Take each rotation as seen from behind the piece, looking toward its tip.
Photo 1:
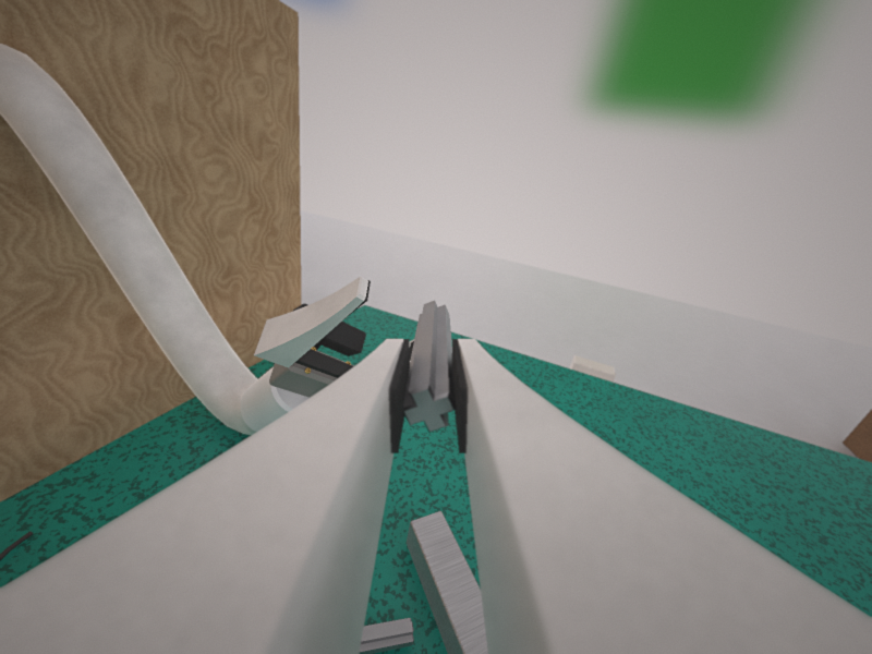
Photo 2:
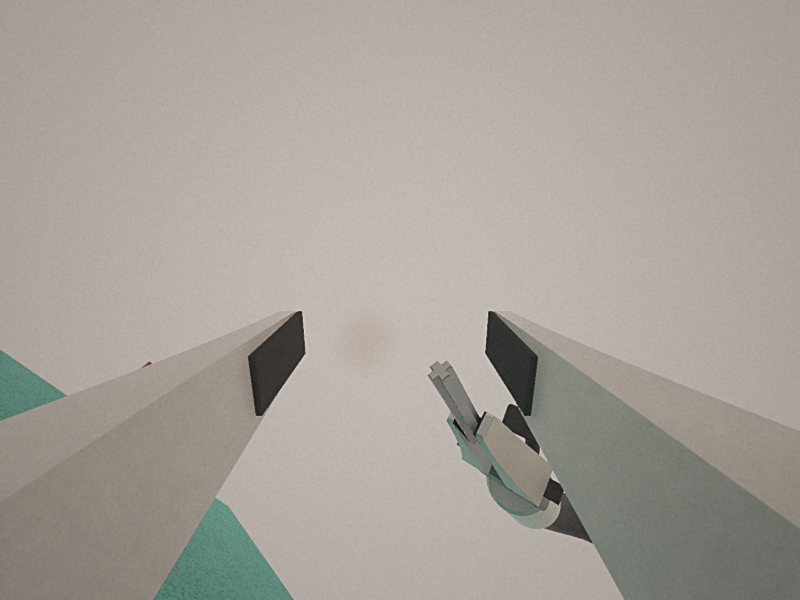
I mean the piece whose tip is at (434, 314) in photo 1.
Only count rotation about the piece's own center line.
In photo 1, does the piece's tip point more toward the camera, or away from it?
Away
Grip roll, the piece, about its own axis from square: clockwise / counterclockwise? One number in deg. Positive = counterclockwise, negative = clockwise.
22
